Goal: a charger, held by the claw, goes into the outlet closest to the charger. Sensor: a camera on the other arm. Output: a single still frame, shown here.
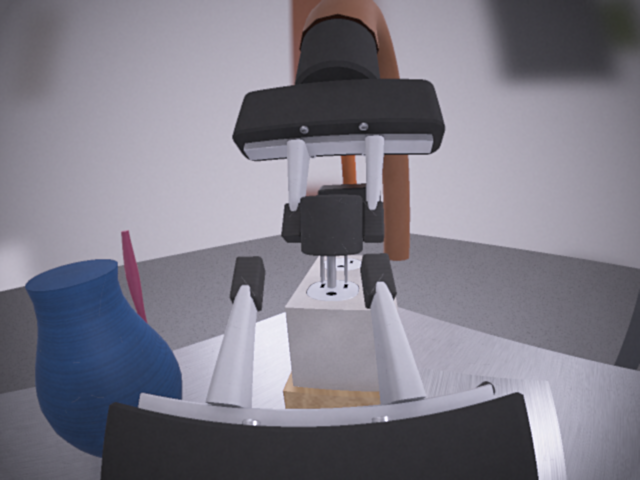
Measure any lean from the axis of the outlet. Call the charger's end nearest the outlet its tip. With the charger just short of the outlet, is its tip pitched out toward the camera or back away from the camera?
Out toward the camera
